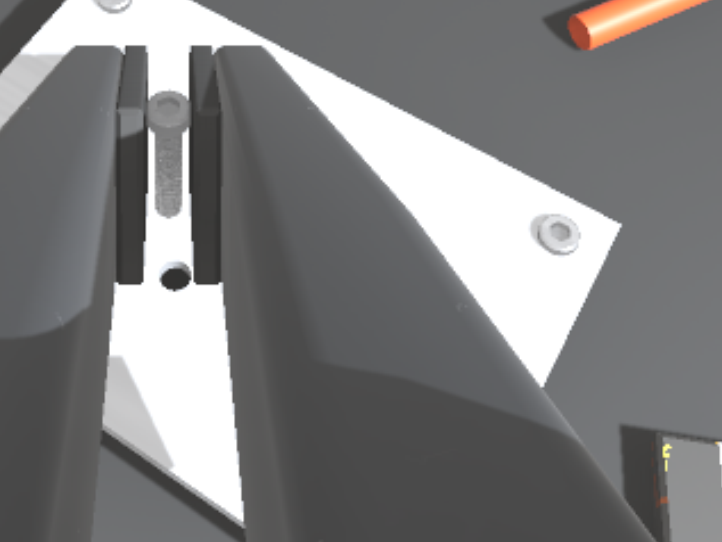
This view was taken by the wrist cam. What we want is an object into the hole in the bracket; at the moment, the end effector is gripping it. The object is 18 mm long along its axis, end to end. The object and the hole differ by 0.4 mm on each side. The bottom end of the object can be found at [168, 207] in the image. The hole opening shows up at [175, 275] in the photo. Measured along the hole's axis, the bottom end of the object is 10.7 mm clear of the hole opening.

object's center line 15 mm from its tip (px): [168, 122]
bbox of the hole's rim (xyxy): [158, 260, 191, 290]
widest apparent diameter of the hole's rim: 33 px
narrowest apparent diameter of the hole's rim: 31 px
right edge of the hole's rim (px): [191, 274]
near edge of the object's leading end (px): [169, 219]
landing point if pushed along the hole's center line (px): [171, 252]
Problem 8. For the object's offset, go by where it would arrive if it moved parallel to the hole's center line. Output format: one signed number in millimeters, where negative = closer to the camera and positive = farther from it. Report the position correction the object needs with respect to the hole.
-2.9
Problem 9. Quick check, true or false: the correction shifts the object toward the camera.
True
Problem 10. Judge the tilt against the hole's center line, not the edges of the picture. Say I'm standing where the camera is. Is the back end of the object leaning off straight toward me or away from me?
Away
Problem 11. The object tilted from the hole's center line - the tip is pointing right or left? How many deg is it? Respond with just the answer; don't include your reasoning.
left, 2°
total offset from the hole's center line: 2.9 mm
